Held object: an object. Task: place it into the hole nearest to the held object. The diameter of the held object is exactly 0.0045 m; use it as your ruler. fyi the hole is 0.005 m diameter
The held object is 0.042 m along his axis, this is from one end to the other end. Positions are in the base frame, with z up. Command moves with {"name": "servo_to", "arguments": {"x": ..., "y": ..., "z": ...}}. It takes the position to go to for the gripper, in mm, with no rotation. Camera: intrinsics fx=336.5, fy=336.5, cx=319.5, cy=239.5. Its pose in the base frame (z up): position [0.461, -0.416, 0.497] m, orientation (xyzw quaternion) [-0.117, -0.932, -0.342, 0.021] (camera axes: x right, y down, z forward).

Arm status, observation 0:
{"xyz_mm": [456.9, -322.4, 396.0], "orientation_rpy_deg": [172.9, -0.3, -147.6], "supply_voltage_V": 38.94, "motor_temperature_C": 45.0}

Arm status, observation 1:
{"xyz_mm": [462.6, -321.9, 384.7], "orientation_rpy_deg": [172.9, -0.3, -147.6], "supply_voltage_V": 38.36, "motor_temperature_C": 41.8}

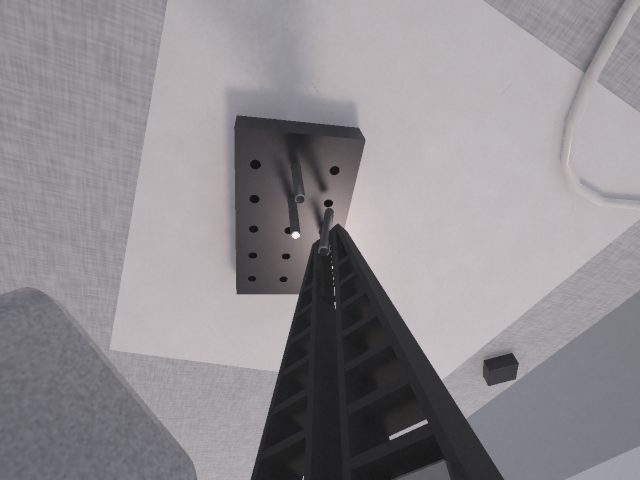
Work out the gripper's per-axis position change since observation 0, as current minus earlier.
[5.7, 0.5, -11.3]
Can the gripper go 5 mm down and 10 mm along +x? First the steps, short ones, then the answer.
Now at [462.6, -321.9, 384.7]
Move by [10.0, 0.0, -5.0]
x: 462.6 + 10.0 = 472.6
y: -321.9 + 0.0 = -321.9
z: 384.7 - 5.0 = 379.7
So: {"name": "servo_to", "arguments": {"x": 472.6, "y": -321.9, "z": 379.7}}
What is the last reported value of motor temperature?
41.8 C
